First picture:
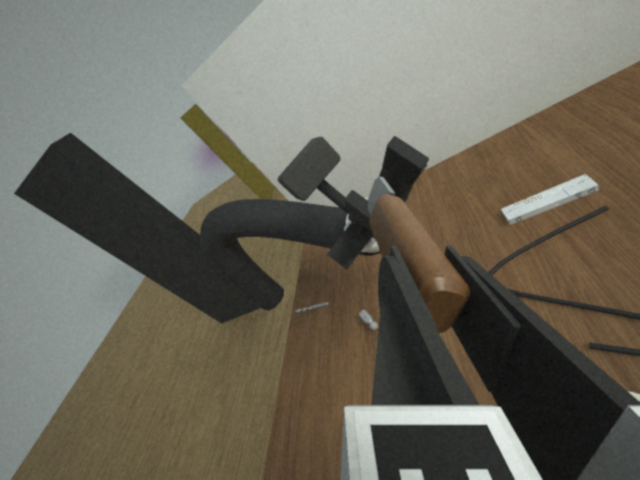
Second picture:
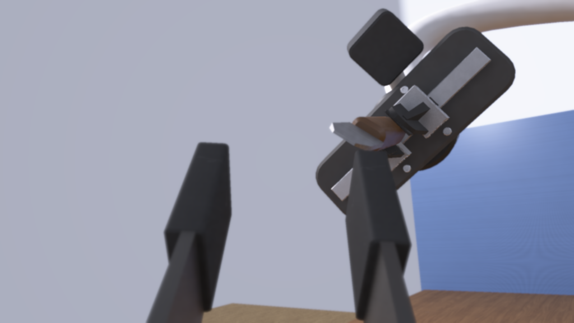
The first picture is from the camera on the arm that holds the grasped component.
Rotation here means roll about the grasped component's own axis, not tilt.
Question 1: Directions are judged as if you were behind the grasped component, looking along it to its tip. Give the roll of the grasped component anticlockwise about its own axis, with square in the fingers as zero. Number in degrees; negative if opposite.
-14.5
